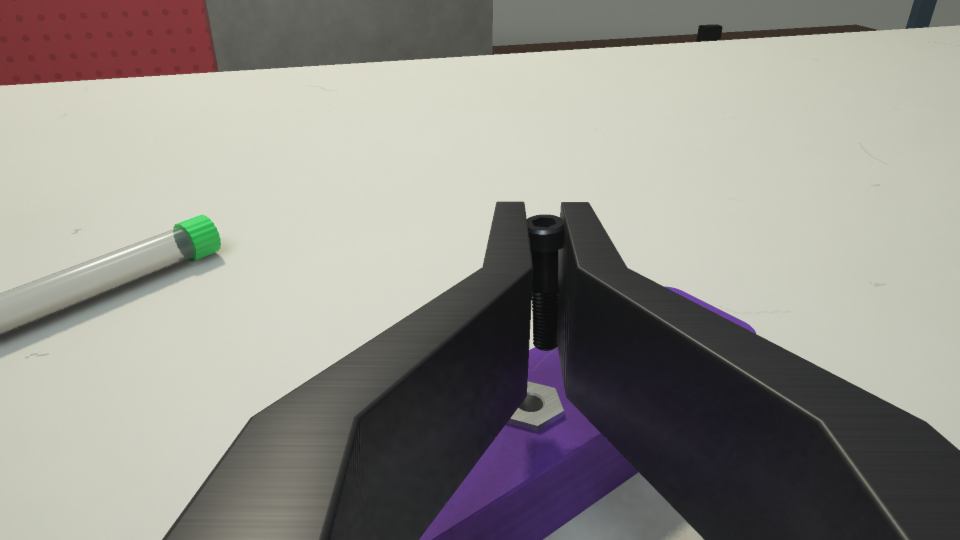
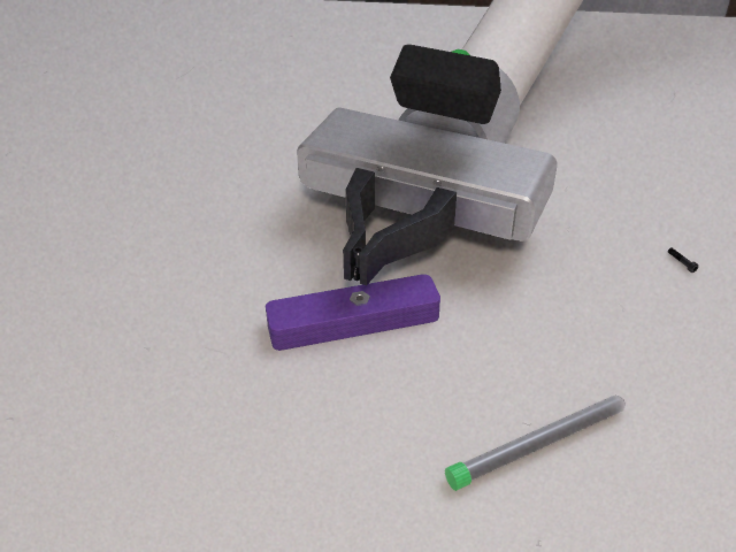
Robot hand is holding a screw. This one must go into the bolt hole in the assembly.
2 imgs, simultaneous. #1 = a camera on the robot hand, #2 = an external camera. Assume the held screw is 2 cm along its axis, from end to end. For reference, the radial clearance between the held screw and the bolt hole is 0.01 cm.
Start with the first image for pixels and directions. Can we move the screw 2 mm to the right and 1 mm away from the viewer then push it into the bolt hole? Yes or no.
No. That move goes the wrong way. Swing the screw's rear end 4° to the right, pivoting on its leading end. Shift the screw 2 mm to the left and 1 mm away from the viewer. Then slide it straight in.
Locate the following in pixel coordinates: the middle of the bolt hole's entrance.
[530, 401]
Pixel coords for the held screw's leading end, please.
[546, 344]
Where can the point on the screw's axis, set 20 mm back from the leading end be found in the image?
[543, 222]
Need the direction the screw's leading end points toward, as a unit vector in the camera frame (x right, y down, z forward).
[0.06, 0.88, 0.47]
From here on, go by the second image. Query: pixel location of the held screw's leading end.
[356, 278]
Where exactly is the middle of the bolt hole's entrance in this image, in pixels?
[359, 297]
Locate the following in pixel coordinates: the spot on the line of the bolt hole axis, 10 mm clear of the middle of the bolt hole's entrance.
[359, 283]
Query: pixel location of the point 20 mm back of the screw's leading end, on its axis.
[358, 250]
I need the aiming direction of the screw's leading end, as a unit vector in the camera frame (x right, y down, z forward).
[-0.04, 0.72, 0.69]
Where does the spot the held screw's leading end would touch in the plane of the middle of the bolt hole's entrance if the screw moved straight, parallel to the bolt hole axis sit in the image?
[357, 295]
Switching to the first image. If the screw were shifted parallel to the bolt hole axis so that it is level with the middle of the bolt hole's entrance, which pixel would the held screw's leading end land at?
[542, 406]
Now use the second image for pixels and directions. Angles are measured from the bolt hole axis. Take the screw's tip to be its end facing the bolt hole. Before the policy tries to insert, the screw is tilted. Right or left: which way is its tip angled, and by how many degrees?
Left, 3 degrees
